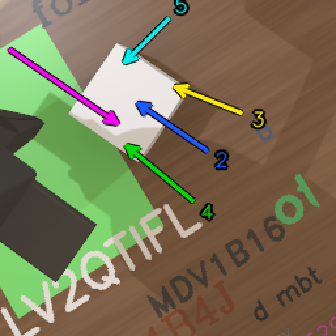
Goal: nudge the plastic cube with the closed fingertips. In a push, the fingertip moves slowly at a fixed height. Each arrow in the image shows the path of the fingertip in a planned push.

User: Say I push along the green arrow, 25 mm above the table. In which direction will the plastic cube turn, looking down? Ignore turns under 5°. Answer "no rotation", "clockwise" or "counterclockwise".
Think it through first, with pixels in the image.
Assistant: The push goes from (192, 200) to (127, 146).
In the image, it goes mostly left.
The center of mass is at (132, 101).
The push's line passes below the center of mass.
Pushing left, below the center of mass, turns it clockwise.
Answer: clockwise
